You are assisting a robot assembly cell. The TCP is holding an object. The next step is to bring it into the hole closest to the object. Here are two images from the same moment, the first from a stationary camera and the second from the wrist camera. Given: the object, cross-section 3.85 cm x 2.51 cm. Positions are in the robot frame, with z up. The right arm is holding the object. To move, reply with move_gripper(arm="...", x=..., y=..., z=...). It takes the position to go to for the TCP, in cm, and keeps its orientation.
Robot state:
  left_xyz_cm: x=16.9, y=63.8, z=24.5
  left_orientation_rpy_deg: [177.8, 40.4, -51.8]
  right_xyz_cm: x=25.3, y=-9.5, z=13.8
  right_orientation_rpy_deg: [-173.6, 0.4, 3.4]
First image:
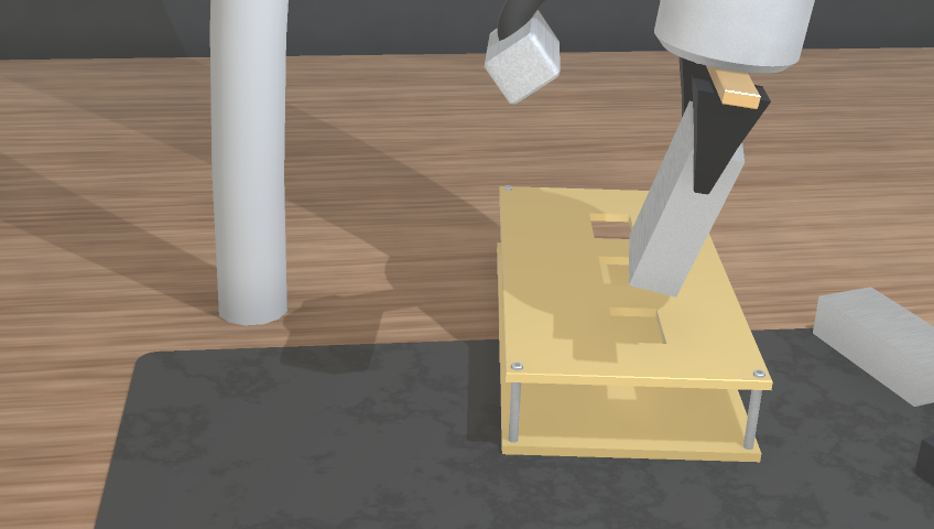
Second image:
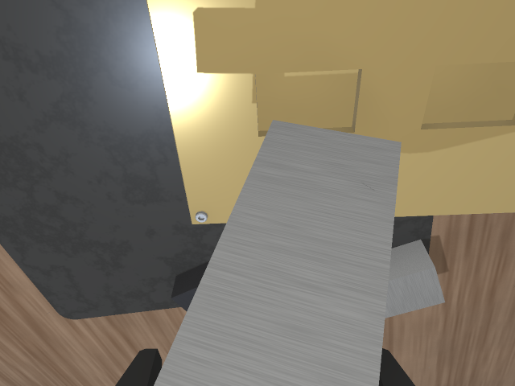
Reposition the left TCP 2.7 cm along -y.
move_gripper(arm="left", x=16.9, y=61.1, z=24.5)
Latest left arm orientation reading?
[177.8, 40.4, -51.8]
